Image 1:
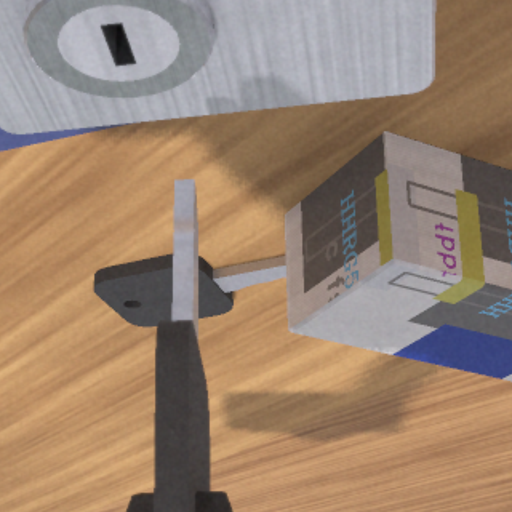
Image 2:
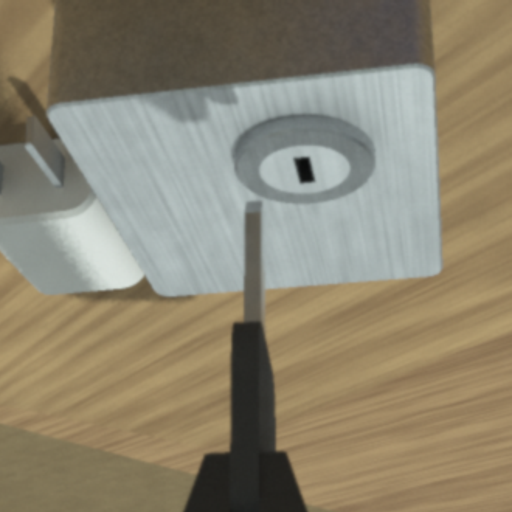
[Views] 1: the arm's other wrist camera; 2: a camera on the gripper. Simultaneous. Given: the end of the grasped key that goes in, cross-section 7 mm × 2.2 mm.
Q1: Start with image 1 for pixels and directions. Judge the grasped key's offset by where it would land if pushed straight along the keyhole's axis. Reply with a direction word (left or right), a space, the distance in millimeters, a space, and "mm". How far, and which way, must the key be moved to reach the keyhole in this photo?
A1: left 7 mm

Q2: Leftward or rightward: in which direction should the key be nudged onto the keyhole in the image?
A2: Leftward

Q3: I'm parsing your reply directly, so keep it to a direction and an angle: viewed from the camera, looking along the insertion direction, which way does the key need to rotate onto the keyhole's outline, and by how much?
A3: counterclockwise 5°

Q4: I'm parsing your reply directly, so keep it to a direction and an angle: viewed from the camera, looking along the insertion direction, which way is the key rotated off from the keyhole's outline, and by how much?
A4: clockwise 5°

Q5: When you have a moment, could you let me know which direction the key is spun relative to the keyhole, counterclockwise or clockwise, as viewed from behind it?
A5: Clockwise

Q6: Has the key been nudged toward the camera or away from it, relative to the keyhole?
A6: Away from it
